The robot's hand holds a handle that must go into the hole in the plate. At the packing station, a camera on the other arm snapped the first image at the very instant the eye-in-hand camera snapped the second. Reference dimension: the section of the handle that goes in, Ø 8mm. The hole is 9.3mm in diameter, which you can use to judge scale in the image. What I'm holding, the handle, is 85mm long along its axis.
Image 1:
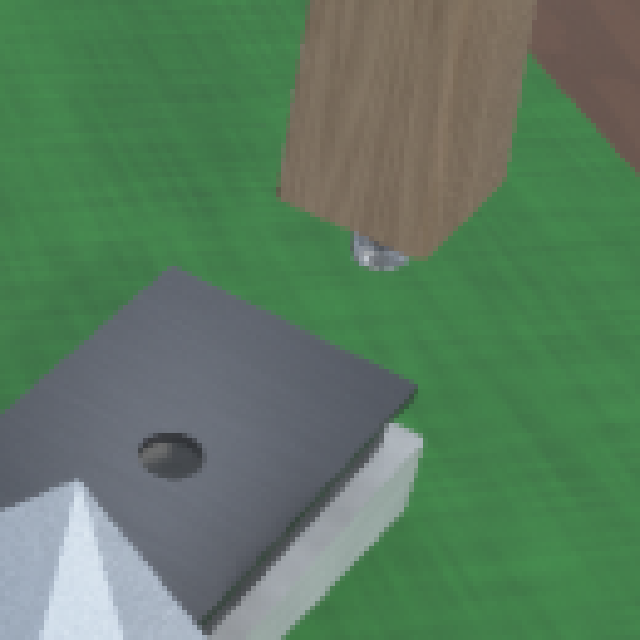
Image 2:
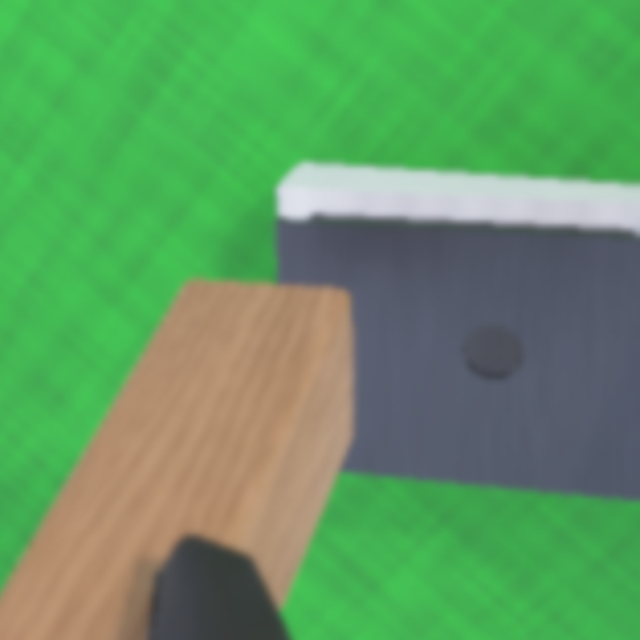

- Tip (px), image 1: (379, 253)
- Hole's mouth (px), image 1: (171, 455)
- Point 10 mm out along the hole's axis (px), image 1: (177, 402)
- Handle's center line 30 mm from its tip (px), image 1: (413, 57)
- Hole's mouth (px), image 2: (493, 352)
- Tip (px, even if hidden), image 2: (284, 327)
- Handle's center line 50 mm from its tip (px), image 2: (183, 532)
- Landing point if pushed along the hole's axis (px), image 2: (320, 266)
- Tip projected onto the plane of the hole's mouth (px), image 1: (350, 390)
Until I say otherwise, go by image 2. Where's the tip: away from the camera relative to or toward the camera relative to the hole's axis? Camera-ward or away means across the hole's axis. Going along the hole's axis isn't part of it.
Toward
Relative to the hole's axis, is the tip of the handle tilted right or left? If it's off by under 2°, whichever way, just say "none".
none
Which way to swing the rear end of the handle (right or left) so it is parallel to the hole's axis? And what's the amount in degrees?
Left, 2°
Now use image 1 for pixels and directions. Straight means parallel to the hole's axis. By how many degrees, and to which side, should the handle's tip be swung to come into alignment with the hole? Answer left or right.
2 degrees, left
